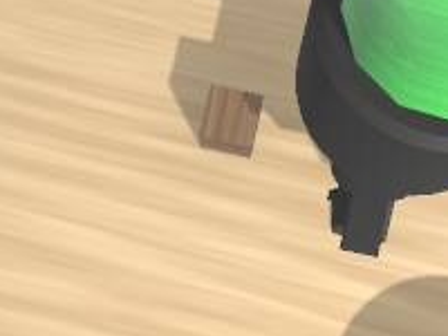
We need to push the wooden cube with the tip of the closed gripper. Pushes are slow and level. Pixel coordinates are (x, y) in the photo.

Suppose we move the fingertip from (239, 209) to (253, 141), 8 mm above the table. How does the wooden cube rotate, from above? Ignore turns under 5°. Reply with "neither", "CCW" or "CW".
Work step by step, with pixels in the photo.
In the photo, it goes mostly up.
The center of mass is at (231, 122).
The push's line passes right of the center of mass.
Pushing up, right of the center of mass, turns it counterclockwise.
Answer: CCW
